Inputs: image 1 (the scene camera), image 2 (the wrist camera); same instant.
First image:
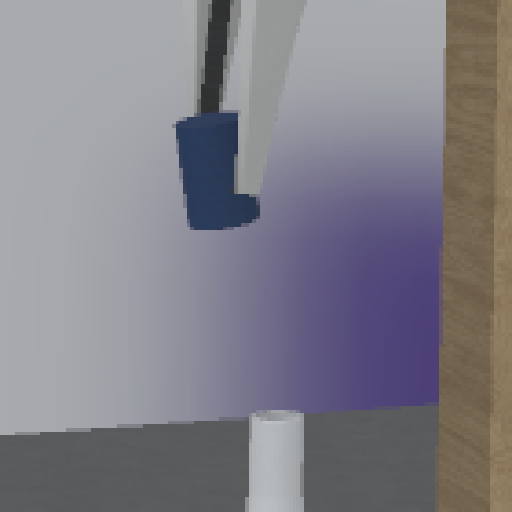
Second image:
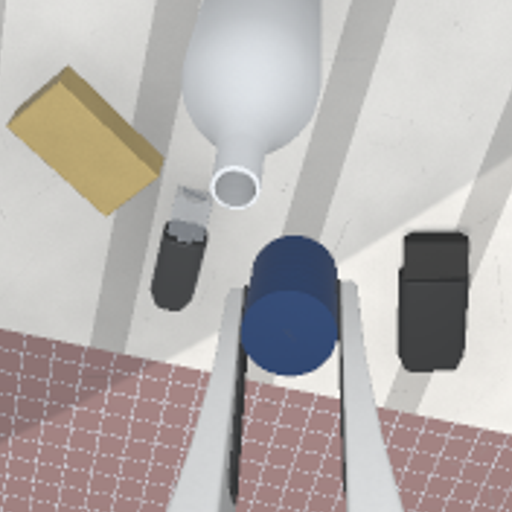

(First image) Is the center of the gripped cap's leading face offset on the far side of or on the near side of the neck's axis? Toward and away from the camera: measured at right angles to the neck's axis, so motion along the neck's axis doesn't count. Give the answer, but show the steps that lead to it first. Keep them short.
The first image: leading end at [224, 221], neck at [276, 415]
The second image: leading end at [294, 273], neck at [235, 188]
Let g be the gap along the axis, d the offset away from the first image's camera, and s the offset to the right in the first image
s ≈ -10.6 mm
In the first image it looks 36.6 mm out along the axis: 0.98 g + 0.2 d = 36.6
In the second image it looks 11.6 mm across the axis (right is positive): 0.94 d - 0.34 s = 11.6
Solving: g = 35.6 mm, d = 8.5 mm
Final answer: Far side
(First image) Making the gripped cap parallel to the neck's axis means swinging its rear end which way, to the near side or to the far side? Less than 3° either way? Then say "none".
Far side
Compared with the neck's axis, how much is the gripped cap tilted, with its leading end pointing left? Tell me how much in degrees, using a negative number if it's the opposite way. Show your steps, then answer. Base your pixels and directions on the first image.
Leading end at [224, 221]
20 mm back along its center line: [210, 120]
If it were straight, that would be at [226, 117]
The difference has a component of 15.4 px left
At about 5.27 px/mm, that's 15.4 / 5.27 = 2.9 mm
Its rear end leans asin(2.9 / 20) = 8° that way, so its leading end points right
Final answer: -8
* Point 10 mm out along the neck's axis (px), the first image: [277, 362]
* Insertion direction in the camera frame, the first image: [-0.02, 1.00, -0.02]
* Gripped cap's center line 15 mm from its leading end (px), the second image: [290, 317]
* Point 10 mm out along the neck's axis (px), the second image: [231, 215]
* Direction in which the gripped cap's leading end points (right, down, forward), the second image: [0.03, -0.35, 0.94]
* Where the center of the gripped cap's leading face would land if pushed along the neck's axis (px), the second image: [299, 166]
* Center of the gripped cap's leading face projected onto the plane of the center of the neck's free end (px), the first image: [220, 407]
